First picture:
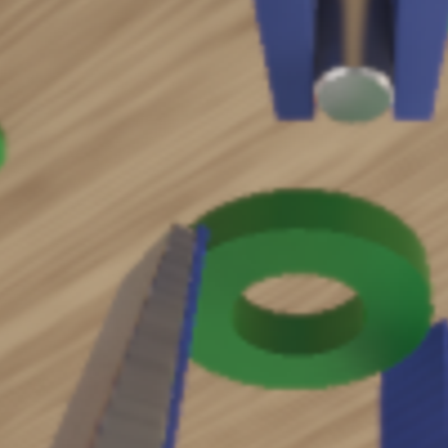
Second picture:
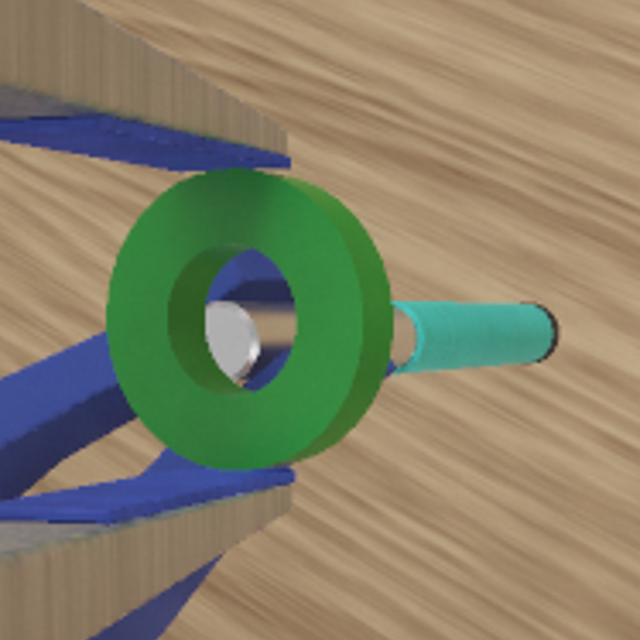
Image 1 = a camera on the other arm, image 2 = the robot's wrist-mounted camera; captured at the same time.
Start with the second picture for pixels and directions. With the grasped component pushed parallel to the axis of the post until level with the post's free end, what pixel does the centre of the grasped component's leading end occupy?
[335, 320]
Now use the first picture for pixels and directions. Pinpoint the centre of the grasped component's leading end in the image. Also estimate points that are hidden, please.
[299, 274]
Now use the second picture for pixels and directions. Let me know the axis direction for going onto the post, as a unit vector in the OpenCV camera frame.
[0.24, -0.04, 0.97]
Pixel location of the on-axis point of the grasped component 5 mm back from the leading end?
[239, 320]
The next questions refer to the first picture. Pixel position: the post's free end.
[353, 99]
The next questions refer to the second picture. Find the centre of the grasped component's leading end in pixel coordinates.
[266, 320]
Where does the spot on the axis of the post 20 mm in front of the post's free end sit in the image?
[120, 345]
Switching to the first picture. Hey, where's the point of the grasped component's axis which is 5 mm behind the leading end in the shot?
[299, 306]
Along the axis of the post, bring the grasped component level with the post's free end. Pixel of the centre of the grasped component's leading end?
[304, 176]
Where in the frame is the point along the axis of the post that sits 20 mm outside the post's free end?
[352, 224]
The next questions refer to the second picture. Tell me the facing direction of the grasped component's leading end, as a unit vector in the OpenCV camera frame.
[0.31, -0.04, 0.95]
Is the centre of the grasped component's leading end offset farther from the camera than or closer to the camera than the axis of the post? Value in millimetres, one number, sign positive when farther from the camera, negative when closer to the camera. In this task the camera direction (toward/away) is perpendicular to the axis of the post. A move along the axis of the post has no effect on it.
-16.6
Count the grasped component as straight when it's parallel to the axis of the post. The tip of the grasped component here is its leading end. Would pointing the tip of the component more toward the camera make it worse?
Yes
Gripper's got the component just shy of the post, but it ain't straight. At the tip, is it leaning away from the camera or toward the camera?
Toward
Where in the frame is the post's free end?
[218, 342]
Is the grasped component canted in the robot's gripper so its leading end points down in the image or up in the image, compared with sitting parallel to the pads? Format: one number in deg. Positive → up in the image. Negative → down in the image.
0
